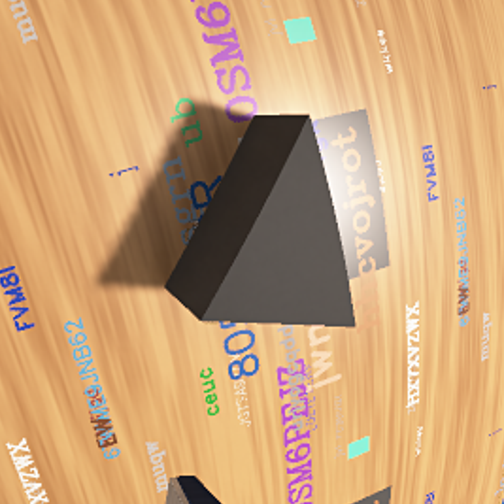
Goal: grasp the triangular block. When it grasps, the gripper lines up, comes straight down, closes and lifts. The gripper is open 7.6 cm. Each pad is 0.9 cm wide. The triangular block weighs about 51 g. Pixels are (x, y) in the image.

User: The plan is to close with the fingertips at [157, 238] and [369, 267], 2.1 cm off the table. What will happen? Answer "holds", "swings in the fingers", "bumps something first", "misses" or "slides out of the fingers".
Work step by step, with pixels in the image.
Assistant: Way in: clear.
The fingers overlap it by 1.4 cm from their tips.
Width at the pads: 4.1 cm
Once gripped, the pads press on it about 25° from head-on.
Weight: about 51 g
Center of mass: [267, 244], 0.2 cm horizontally from the middle of where it's gripped
The pads can hold that.
Answer: holds
